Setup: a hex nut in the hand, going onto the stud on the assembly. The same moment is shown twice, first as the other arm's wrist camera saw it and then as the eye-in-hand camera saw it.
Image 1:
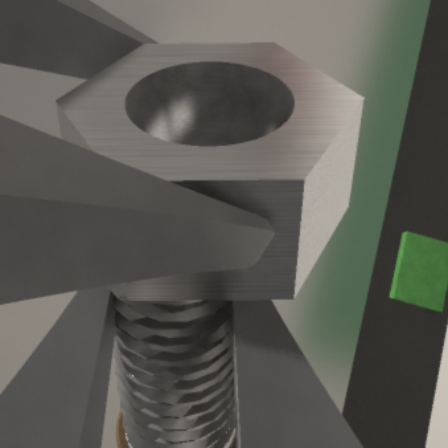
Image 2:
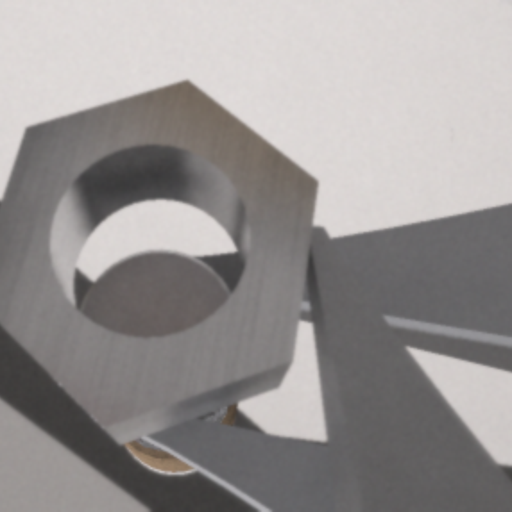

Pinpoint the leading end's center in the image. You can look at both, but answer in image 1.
(210, 209)

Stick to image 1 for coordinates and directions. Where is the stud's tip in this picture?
(169, 216)

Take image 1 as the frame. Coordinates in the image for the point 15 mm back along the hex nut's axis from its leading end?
(209, 130)

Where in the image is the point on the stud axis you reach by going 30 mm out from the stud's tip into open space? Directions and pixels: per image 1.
(159, 43)

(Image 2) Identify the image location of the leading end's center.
(158, 280)

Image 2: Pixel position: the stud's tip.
(157, 328)

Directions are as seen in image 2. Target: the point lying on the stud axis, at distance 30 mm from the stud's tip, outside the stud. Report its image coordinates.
(144, 268)

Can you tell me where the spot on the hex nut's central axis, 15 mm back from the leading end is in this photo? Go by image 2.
(152, 248)

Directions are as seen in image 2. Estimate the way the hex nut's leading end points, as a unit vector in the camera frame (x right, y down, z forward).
[0.00, 0.48, 0.88]

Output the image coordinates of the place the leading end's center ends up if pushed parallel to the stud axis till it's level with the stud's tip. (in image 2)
(158, 280)

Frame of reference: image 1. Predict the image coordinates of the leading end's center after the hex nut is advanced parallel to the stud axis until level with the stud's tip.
(210, 210)

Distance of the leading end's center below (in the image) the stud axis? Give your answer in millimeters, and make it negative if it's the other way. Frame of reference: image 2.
-6.7

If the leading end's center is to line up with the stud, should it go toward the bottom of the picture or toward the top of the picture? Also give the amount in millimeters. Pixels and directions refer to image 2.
6.7 mm down

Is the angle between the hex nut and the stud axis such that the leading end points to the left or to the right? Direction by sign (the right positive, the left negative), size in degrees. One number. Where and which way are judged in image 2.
0

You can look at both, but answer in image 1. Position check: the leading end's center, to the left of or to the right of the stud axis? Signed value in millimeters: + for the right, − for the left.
6.6

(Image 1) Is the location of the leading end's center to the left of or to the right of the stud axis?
Right
